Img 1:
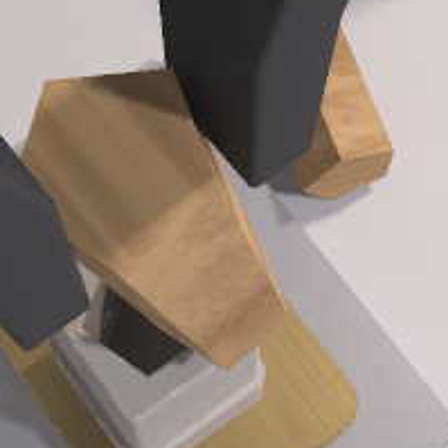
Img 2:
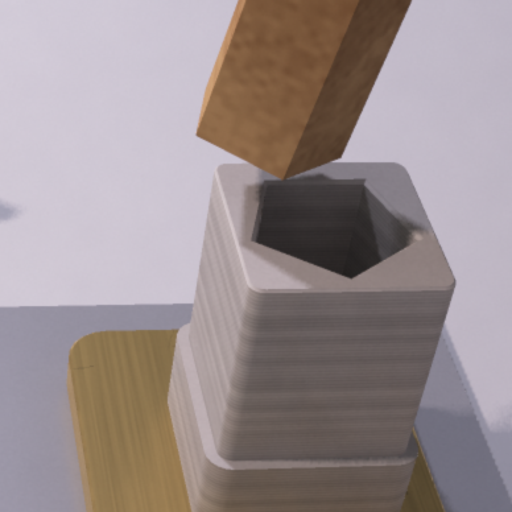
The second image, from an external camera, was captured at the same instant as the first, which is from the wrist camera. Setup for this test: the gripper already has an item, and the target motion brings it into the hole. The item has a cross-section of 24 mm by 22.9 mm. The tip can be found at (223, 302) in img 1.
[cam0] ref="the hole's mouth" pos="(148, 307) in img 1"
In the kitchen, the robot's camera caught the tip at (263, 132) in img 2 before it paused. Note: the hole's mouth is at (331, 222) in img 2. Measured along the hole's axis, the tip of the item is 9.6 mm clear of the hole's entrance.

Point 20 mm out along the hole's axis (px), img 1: (142, 271)
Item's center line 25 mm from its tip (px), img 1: (200, 273)
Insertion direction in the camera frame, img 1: [-0.02, 0.32, 0.95]
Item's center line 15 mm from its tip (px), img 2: (298, 46)
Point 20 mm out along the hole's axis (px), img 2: (356, 109)
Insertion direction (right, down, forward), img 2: [-0.05, 0.71, 0.71]
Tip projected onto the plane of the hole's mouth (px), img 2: (254, 184)
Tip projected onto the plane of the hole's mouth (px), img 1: (223, 318)
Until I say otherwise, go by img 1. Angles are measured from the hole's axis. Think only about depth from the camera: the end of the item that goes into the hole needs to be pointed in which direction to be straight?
Toward the camera
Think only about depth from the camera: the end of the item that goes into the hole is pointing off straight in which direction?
Away from the camera
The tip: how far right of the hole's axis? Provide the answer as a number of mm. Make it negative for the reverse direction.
+14.0
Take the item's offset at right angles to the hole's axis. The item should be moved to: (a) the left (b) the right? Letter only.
a
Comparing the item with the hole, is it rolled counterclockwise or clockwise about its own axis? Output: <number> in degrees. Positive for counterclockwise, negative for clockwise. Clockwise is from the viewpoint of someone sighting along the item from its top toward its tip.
+2.0
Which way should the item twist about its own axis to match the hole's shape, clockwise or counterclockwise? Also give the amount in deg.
2.0 degrees clockwise
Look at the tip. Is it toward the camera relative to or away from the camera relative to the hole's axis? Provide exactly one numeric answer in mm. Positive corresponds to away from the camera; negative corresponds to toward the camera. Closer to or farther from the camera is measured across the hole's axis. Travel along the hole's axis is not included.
-3.5
